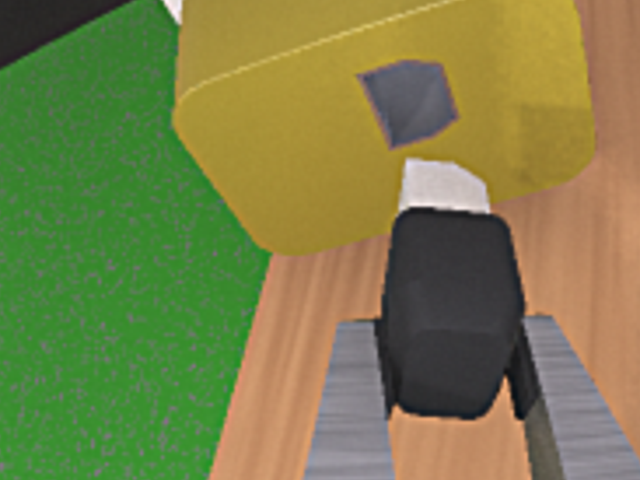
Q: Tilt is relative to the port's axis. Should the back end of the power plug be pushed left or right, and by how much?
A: Right, 4°

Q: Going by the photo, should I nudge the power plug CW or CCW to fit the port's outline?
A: Nudge it 24° CCW.

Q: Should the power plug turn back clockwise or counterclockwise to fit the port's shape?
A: counterclockwise

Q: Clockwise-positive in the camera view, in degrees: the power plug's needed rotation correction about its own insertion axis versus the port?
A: -24°

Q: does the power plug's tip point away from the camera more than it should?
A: yes

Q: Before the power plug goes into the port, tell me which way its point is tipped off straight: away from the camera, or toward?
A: Away
